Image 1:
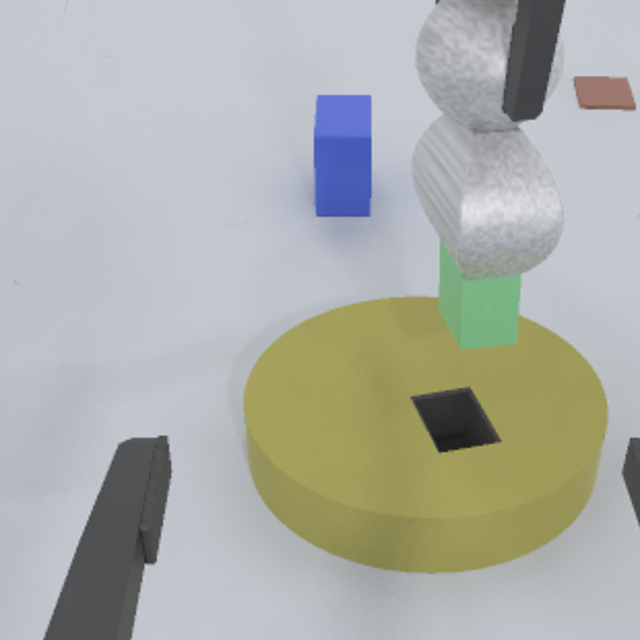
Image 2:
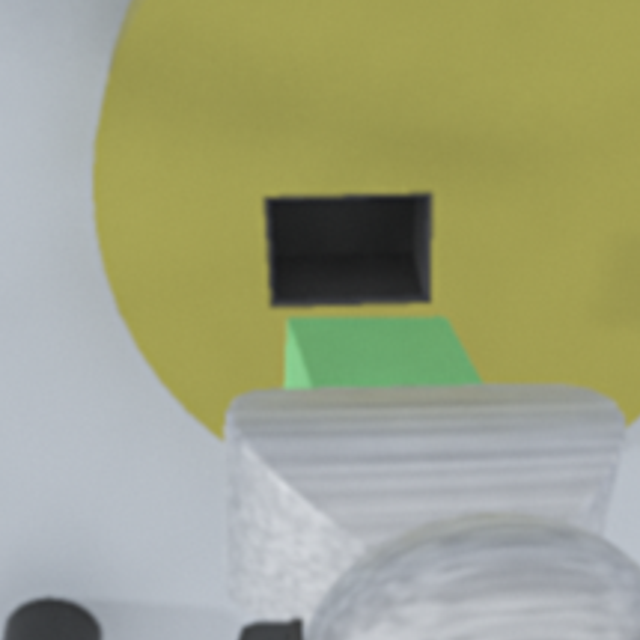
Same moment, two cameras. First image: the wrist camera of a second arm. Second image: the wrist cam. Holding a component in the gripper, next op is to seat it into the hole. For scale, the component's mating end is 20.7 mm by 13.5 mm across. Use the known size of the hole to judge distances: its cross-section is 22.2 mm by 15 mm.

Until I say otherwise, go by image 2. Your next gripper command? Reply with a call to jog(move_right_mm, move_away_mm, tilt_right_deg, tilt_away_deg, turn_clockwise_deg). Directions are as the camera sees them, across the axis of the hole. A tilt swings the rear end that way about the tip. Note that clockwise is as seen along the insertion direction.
jog(0.7, -3.5, -7, -1, -5)

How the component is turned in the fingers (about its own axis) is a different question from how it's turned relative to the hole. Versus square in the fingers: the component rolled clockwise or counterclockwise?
clockwise
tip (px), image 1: x=476, y=328
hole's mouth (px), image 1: x=454, y=418
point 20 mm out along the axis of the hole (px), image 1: x=460, y=353
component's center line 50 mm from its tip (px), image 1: x=486, y=114
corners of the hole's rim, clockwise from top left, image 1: x=413, y=397, x=468, y=388, x=497, y=440, x=440, y=450
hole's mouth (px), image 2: x=349, y=251
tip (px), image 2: x=362, y=362
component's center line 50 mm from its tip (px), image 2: x=459, y=589
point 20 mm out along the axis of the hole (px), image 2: x=360, y=313
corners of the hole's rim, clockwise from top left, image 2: x=269, y=201, x=427, y=198, x=425, y=298, x=275, y=303
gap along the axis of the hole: 27 mm
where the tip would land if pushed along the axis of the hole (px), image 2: x=348, y=275
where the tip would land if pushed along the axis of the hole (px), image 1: x=468, y=417

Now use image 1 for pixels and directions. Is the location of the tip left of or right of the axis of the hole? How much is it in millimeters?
right, 3 mm

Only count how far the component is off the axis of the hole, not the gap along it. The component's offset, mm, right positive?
3 mm

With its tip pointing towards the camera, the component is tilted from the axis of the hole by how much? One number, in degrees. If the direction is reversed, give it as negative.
7
